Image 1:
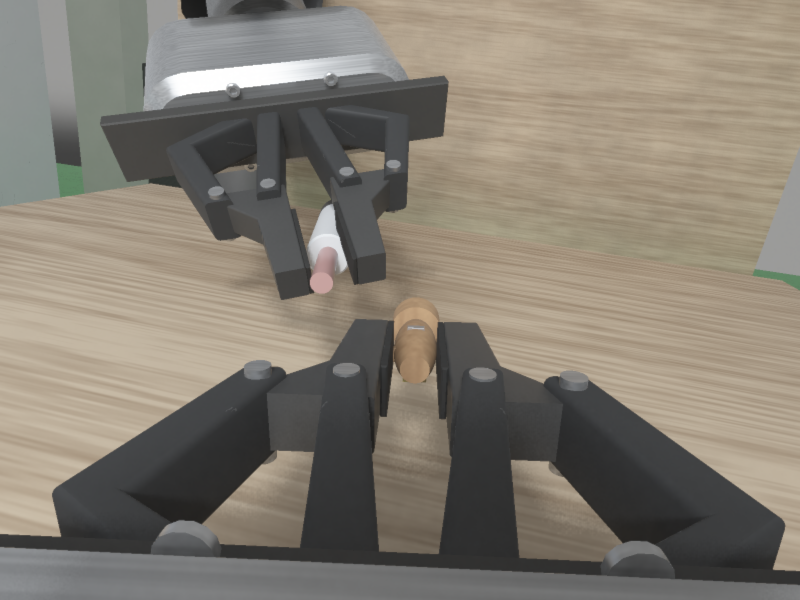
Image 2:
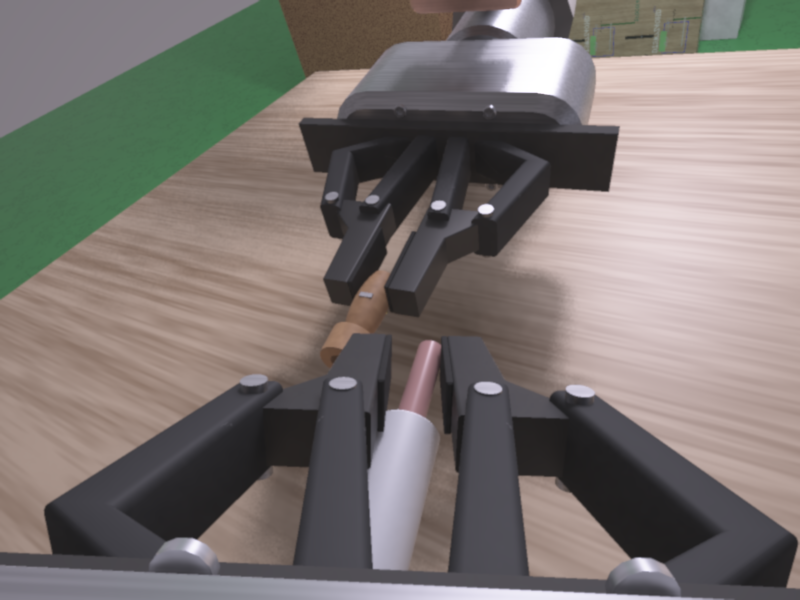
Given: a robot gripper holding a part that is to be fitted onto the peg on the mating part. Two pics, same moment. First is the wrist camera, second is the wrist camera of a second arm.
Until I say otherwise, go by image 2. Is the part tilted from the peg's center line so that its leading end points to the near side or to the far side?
Far side
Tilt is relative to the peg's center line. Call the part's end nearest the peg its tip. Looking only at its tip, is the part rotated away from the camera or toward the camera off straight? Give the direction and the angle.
Away from the camera, 7°
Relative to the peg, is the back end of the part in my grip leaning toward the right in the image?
Yes
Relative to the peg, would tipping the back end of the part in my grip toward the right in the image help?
No
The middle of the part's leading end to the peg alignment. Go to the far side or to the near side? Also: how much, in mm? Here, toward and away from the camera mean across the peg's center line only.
19.5 mm to the near side
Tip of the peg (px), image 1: x=321, y=283
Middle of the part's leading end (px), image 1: x=416, y=318
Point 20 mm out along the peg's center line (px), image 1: x=313, y=314
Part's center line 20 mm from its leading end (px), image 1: x=415, y=346
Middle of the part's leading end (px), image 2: x=341, y=362
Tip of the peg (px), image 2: x=431, y=349
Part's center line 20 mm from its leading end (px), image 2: x=368, y=308
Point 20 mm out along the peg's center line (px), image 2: x=447, y=295
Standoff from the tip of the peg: 1.0 mm
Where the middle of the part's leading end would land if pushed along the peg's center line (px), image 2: x=339, y=365
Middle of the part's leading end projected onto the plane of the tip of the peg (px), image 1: x=415, y=317
